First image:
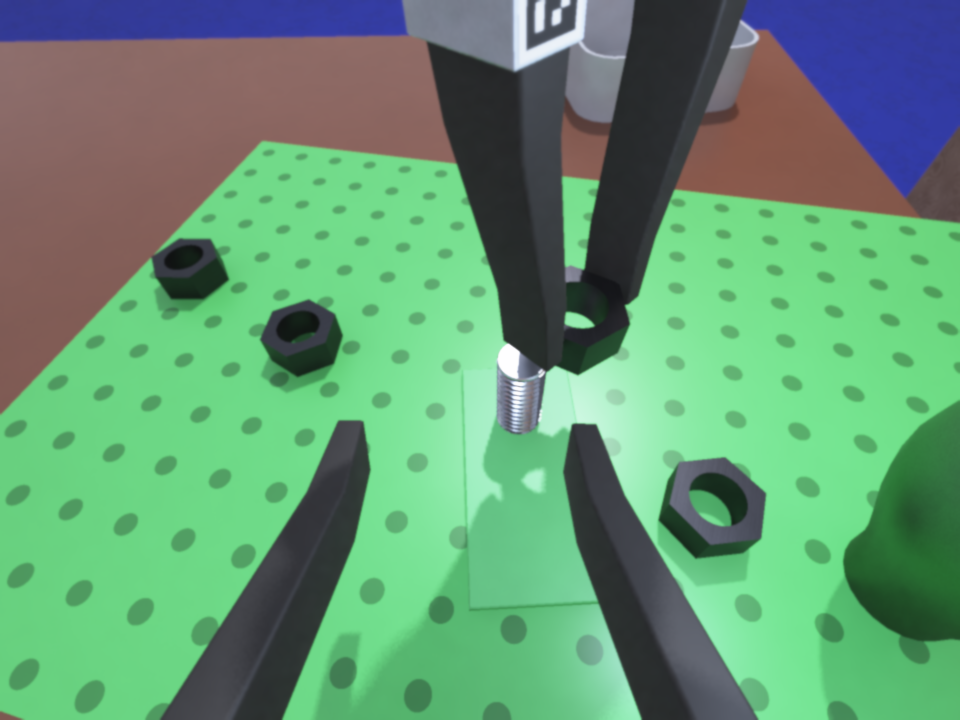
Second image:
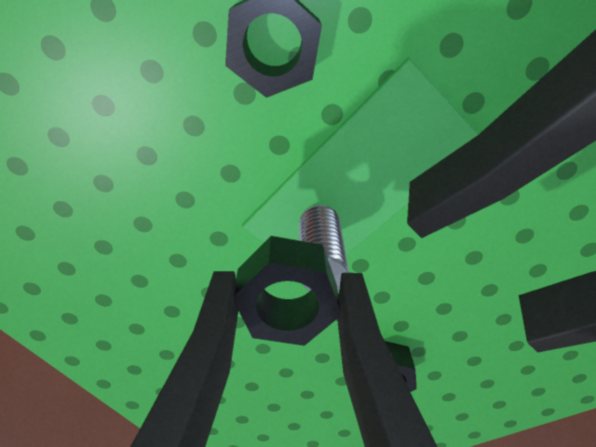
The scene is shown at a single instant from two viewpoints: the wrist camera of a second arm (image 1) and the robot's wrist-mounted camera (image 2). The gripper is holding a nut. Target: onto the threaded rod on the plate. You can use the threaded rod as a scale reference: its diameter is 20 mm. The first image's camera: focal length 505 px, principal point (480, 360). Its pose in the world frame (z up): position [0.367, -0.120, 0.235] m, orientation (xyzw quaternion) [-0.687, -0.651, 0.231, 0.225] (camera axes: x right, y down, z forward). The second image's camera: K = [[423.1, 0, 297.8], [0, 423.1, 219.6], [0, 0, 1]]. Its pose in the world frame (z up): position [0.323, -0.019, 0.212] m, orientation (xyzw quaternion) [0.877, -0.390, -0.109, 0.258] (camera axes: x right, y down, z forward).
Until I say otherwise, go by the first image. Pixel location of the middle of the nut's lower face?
(570, 334)
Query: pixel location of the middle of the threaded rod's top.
(522, 359)
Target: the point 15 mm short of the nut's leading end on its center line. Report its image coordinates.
(577, 307)
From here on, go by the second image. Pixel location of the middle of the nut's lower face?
(288, 276)
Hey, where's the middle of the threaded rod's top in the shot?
(324, 278)
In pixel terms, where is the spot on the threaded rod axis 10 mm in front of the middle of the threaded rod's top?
(326, 295)
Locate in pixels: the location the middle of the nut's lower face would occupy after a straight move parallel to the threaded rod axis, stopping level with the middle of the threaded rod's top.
(288, 258)
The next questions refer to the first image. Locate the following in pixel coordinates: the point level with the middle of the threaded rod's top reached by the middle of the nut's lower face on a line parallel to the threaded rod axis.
(566, 352)
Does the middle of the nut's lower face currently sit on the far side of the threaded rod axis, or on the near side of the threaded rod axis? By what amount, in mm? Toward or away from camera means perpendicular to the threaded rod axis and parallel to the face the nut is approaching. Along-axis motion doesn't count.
far side, 6.2 mm
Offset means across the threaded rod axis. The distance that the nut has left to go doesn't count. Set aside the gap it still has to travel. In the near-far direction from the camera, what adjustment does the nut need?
Move it nearer the camera.
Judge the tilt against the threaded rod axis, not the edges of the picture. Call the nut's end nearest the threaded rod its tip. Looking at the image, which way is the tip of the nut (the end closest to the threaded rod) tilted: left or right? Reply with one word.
left
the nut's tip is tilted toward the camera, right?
no
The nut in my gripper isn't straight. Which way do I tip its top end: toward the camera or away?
Away from the camera.
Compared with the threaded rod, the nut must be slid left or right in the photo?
Left
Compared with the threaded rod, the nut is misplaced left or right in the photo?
Right
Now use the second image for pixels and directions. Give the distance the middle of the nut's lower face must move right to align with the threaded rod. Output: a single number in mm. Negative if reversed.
14.0
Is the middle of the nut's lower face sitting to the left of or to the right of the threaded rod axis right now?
left
